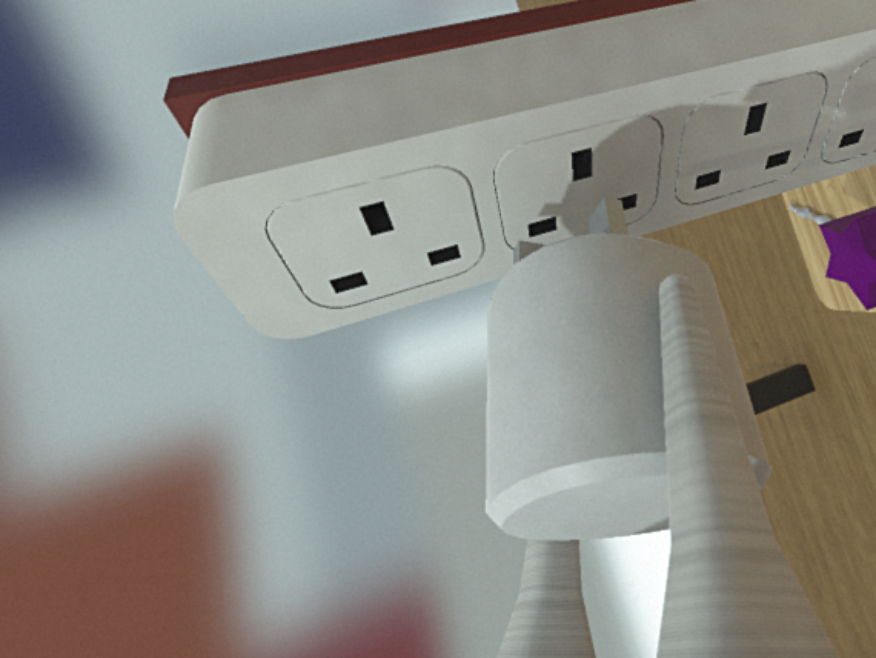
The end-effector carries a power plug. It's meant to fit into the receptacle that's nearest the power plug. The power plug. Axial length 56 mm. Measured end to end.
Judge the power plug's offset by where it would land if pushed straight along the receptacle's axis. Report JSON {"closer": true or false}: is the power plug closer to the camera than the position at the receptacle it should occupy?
{"closer": true}
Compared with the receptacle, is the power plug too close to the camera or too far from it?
Too close
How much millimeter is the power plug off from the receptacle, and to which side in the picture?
3.0 mm to the left
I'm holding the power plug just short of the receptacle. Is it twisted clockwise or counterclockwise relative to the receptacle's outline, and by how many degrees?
Clockwise, 23.8 degrees.
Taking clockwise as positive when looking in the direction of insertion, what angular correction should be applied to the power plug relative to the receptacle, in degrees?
-23.8°
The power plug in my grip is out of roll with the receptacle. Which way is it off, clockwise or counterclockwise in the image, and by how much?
Clockwise, by 23.8°.
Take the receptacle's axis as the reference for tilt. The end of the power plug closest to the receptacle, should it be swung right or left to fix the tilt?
It should be swung left.
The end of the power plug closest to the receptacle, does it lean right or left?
It leans right.
